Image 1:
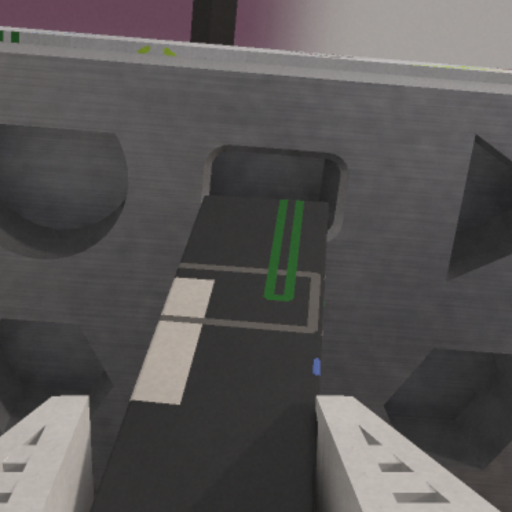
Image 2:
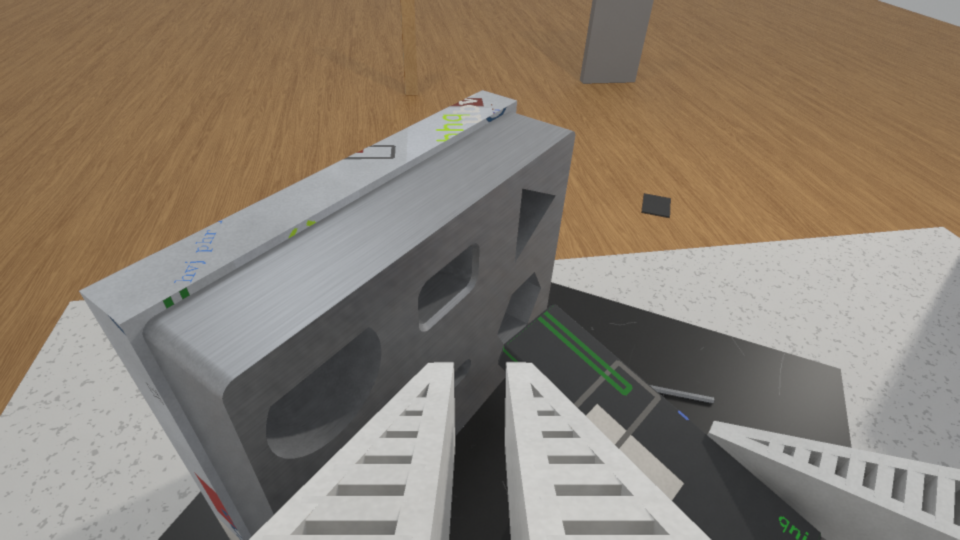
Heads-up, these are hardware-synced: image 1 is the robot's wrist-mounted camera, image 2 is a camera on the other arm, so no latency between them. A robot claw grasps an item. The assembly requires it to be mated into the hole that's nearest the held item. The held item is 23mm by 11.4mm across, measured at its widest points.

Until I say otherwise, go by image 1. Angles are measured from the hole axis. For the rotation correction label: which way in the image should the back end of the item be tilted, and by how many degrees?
Right, 9.3°

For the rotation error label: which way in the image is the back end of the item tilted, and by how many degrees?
Left, 9.3°

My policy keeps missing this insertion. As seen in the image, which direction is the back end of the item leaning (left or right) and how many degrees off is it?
Left, 9.3 degrees

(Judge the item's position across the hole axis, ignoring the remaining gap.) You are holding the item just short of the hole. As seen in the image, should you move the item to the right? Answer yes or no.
Yes

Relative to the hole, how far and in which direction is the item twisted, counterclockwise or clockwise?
It's twisted 4.6° counterclockwise.

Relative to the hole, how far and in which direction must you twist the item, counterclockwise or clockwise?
Twist it 4.6° clockwise.

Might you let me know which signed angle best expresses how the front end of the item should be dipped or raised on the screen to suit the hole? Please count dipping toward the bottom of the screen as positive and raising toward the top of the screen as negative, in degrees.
+12.3°

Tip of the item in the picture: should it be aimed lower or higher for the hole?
lower

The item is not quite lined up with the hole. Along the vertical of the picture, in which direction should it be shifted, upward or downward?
Downward

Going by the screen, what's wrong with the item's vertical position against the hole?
It's high
